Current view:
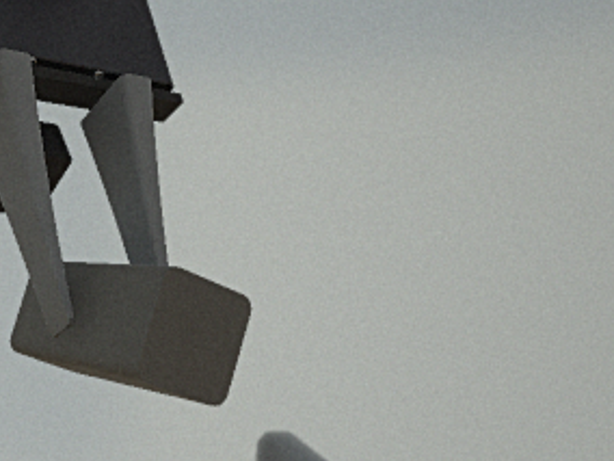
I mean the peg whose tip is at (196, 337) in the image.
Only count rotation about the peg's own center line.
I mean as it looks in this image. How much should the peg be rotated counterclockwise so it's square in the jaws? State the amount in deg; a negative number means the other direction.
15
